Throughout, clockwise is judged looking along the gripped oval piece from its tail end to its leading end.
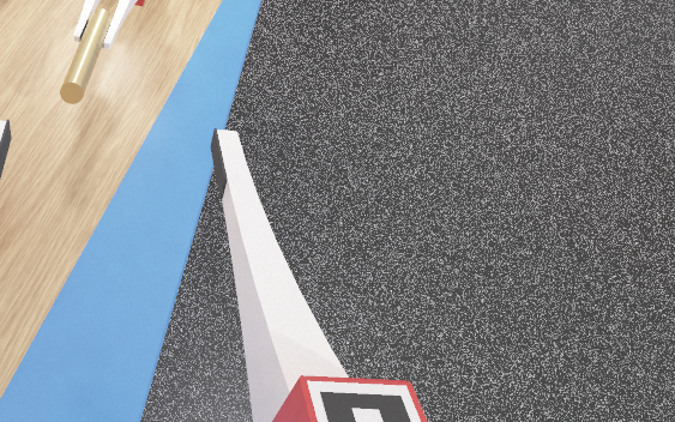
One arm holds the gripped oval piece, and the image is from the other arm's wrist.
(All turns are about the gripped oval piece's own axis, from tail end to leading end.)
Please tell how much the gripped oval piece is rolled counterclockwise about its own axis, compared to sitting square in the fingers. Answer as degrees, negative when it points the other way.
14
